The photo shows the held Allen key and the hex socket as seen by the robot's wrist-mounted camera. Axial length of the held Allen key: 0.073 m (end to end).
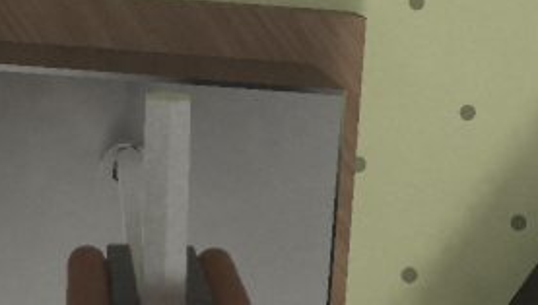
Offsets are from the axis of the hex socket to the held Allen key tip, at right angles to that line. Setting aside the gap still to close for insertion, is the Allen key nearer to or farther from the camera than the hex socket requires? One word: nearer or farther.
nearer
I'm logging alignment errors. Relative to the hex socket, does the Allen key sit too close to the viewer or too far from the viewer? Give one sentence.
It sits too close to the viewer.
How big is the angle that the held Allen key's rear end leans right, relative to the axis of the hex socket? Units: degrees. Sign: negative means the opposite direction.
-1
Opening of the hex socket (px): [126, 171]
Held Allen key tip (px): [129, 160]
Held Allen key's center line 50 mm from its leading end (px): [147, 290]
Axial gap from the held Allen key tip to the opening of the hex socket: 1.7 mm
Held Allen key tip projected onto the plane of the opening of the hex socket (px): [128, 157]
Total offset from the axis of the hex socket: 2.1 mm
